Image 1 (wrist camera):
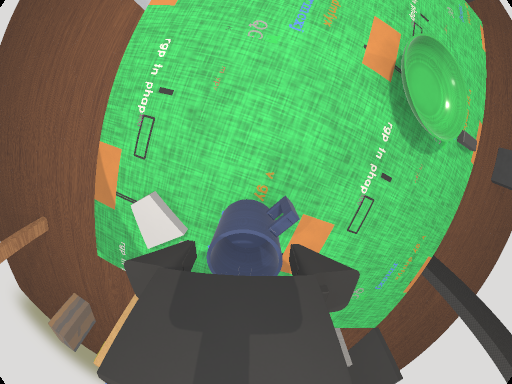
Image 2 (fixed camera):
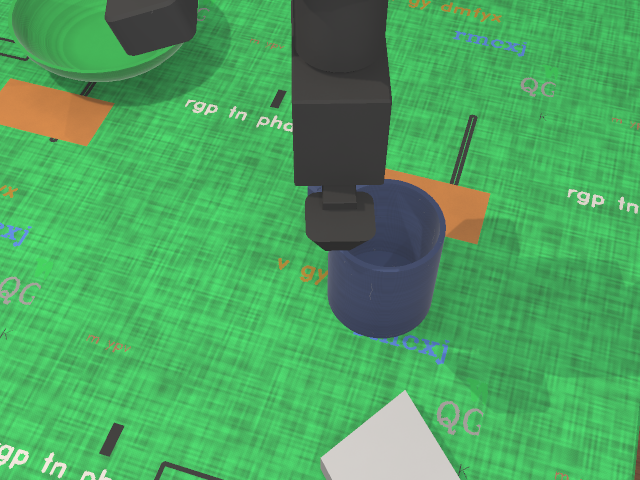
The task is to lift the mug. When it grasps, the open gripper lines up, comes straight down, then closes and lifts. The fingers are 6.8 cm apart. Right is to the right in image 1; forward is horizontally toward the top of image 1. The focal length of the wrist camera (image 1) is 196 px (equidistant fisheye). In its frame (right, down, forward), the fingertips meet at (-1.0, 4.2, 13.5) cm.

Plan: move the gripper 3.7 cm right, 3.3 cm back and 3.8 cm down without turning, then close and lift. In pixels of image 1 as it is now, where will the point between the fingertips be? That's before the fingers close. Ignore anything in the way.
(284, 257)

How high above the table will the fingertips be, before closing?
6.7 cm

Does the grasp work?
Yes.

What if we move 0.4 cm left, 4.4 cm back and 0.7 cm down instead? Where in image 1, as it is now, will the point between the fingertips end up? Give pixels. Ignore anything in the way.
(240, 287)

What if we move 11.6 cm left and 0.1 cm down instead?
(112, 239)
